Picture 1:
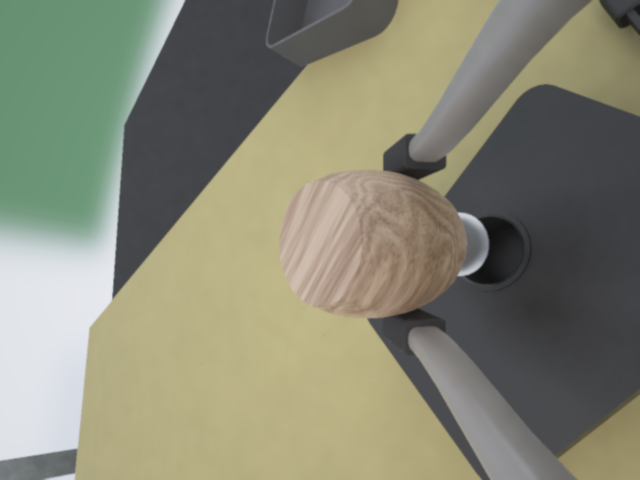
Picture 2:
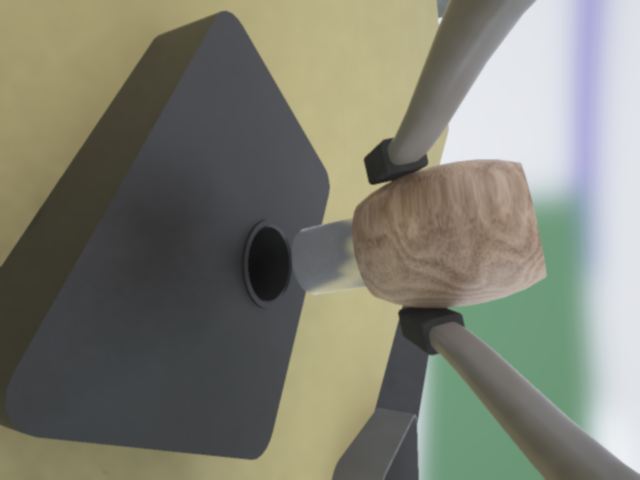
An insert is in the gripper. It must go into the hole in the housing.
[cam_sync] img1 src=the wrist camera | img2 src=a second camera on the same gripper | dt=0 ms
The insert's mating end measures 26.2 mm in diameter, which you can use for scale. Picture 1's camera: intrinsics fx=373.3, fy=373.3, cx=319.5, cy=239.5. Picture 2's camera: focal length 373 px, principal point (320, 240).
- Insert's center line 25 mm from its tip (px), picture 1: (424, 244)
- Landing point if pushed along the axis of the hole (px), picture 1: (475, 249)
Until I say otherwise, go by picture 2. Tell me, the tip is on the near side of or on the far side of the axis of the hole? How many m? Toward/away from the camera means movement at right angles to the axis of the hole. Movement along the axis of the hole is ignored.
Far side, 0.004 m
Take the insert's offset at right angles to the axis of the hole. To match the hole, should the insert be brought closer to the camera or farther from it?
Closer
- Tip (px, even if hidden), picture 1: (458, 244)
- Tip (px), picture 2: (308, 261)
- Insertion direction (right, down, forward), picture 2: [-0.90, 0.03, 0.44]
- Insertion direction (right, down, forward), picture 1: [0.75, 0.17, 0.64]
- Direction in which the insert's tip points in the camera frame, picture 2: [-0.87, 0.19, 0.45]
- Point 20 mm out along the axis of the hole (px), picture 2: (316, 263)
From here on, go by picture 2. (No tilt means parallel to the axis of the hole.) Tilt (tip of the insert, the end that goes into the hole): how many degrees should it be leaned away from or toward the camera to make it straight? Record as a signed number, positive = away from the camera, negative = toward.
-2°
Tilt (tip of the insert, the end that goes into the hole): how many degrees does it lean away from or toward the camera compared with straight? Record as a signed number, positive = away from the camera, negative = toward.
2°
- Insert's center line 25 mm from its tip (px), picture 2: (367, 250)
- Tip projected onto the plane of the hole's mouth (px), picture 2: (278, 261)
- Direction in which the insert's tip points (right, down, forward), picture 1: [0.75, 0.01, 0.66]
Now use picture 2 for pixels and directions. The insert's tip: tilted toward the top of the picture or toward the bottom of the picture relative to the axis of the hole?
Down
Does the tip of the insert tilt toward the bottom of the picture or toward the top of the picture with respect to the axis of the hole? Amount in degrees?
Down, 9°
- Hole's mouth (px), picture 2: (272, 263)
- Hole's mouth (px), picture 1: (485, 249)
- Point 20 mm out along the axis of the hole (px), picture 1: (462, 241)
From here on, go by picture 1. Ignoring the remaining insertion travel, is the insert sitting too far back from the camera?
Yes.
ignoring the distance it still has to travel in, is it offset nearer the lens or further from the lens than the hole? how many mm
further from the lens, 4 mm
